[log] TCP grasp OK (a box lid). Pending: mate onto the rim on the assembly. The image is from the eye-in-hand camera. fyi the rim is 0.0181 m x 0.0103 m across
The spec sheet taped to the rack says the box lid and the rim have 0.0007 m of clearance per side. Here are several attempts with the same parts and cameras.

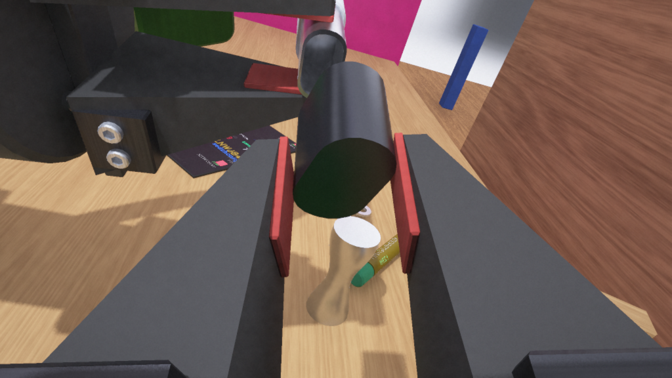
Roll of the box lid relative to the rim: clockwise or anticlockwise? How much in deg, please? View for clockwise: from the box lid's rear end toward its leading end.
clockwise, 16.4 degrees

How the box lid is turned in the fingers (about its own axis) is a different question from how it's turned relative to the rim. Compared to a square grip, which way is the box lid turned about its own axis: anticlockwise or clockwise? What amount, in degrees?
clockwise, 29.8 degrees

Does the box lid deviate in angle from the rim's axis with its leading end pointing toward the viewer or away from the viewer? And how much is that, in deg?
toward, 6.4 degrees
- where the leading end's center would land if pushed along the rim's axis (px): (336, 72)
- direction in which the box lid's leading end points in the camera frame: [-0.01, -0.76, 0.65]

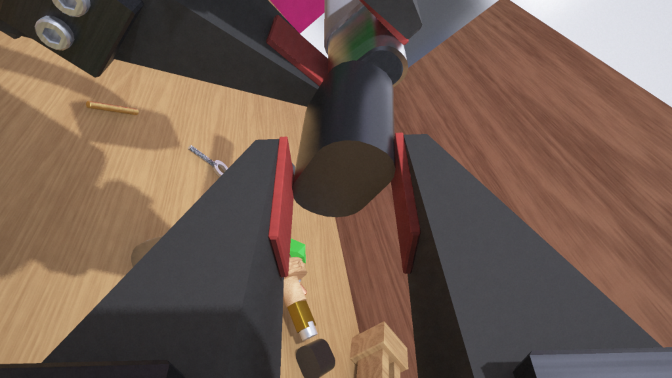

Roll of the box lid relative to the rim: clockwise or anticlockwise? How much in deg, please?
anticlockwise, 19.6 degrees

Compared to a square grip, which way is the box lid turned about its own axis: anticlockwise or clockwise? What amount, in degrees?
clockwise, 29.9 degrees

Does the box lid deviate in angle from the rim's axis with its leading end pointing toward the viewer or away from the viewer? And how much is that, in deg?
toward, 1.3 degrees
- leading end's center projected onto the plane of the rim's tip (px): (347, 95)
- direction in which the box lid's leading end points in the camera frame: [0.07, -0.78, 0.62]

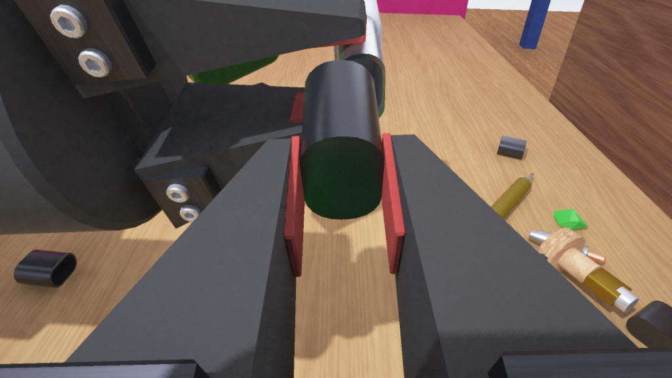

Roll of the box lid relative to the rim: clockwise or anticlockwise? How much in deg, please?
clockwise, 2.1 degrees

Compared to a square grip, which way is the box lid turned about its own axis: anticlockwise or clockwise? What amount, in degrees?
0.0 degrees

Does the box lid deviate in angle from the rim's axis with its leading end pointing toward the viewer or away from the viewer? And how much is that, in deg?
toward, 3.2 degrees
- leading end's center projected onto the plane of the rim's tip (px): (339, 91)
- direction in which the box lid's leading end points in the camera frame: [-0.01, -0.76, 0.65]

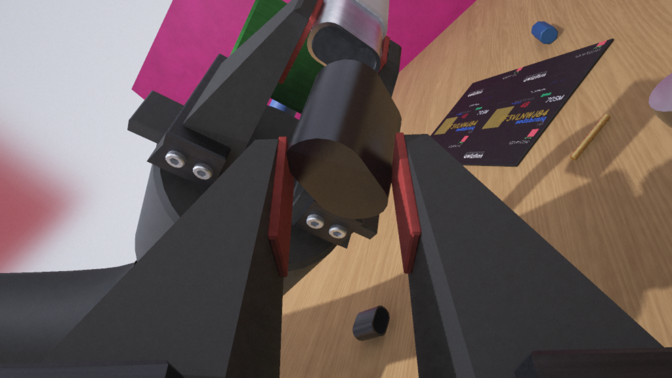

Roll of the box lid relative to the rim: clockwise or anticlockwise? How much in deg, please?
clockwise, 26.9 degrees

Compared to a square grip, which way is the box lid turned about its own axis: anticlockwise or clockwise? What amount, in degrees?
anticlockwise, 29.4 degrees

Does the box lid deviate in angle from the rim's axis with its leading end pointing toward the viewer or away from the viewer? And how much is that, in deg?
toward, 8.0 degrees
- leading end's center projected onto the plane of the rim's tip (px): (364, 69)
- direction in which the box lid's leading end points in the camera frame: [0.21, -0.77, 0.60]

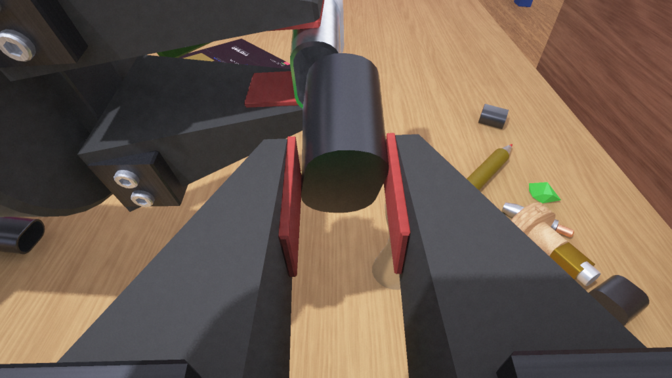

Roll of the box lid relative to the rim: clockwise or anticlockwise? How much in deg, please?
clockwise, 10.3 degrees

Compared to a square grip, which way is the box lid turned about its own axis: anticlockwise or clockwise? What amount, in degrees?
clockwise, 10.3 degrees

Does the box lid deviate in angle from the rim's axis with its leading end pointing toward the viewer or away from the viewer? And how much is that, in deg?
toward, 7.8 degrees
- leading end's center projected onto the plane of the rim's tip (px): (339, 84)
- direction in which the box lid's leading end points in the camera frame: [-0.02, -0.87, 0.49]

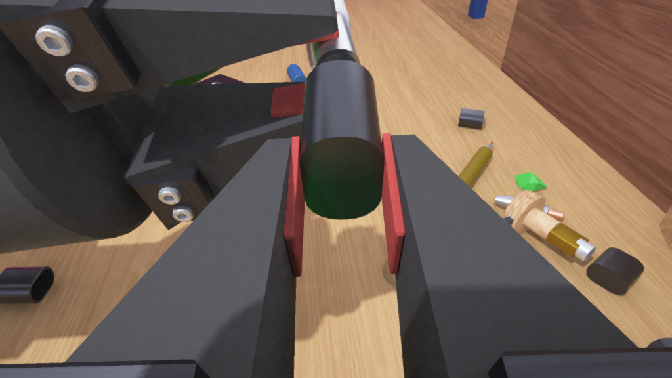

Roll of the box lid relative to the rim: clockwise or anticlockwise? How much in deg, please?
clockwise, 2.4 degrees

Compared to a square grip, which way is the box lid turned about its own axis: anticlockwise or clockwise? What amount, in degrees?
0.0 degrees
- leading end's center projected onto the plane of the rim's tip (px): (332, 74)
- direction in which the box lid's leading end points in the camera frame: [-0.01, -0.76, 0.65]

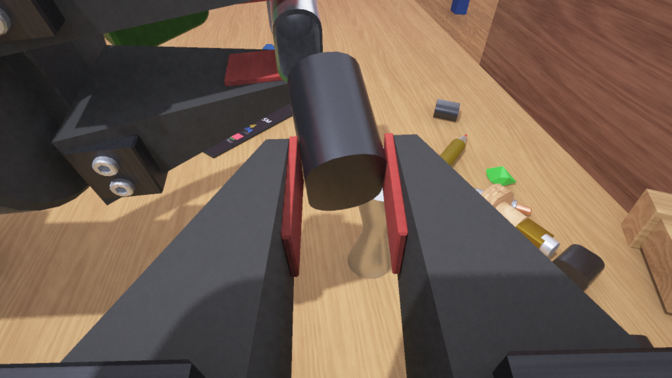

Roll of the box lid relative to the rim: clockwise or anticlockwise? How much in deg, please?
anticlockwise, 1.8 degrees

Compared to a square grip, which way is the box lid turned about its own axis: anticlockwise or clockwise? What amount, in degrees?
clockwise, 2.2 degrees

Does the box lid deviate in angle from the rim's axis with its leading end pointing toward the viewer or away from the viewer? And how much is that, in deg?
toward, 13.9 degrees
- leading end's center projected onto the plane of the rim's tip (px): (318, 59)
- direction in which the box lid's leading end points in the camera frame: [-0.19, -0.89, 0.42]
